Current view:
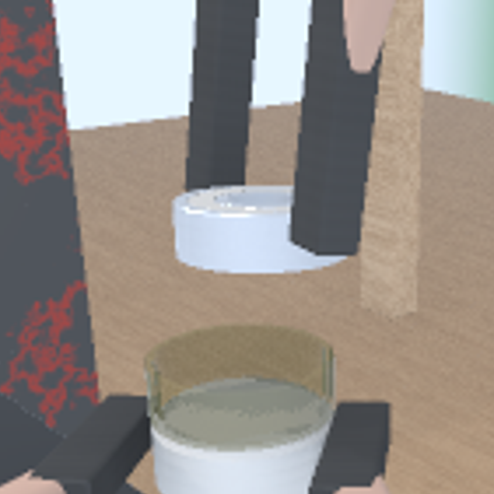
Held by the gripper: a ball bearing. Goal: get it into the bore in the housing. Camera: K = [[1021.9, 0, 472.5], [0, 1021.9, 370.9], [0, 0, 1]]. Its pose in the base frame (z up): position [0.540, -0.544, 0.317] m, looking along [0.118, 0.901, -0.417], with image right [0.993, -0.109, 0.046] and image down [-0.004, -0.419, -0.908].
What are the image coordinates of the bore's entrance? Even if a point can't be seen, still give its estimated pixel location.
(241, 356)

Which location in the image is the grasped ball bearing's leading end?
(264, 252)

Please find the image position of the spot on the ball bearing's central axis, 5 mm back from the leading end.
(262, 223)

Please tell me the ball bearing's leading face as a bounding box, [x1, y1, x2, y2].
[176, 234, 348, 273]

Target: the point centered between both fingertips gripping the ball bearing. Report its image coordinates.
(264, 220)

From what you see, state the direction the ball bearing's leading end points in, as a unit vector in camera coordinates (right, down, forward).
[-0.03, 0.94, 0.34]

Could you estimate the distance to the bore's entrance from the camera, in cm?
17.9 cm

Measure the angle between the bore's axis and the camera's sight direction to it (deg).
68 degrees

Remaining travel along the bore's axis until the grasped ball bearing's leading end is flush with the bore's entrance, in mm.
17 mm

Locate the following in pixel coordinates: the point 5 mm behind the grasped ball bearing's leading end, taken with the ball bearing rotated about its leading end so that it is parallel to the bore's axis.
(262, 223)

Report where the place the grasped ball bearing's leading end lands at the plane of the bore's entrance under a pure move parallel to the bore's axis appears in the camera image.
(267, 345)

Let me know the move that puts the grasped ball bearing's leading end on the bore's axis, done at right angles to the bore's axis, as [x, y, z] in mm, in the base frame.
[-4.1, -4.8, 0.1]

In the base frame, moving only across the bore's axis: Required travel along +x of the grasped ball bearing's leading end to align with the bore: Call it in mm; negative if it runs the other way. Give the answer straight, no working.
-4

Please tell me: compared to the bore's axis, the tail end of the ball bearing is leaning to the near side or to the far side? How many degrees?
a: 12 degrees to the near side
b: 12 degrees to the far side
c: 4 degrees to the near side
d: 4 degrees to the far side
d

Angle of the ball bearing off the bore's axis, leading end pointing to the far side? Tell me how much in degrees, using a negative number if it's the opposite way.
-4

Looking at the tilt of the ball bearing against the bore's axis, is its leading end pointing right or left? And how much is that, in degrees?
0 degrees

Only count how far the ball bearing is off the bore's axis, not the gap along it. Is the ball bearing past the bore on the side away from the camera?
Yes

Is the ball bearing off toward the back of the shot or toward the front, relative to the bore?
Toward the back

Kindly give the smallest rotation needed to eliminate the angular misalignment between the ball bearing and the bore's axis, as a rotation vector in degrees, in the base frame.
[4, 0, 0]
